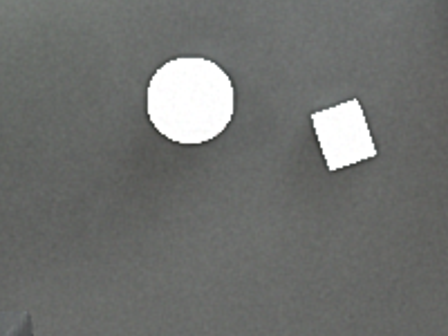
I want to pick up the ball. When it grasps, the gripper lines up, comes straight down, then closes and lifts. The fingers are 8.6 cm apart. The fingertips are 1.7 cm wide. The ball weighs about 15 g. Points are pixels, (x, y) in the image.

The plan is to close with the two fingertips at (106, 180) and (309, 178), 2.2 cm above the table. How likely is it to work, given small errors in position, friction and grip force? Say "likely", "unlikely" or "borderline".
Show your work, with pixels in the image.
Way in: clear.
Between the pads: nothing. They close 0.8 cm to the side of it.
Answer: unlikely
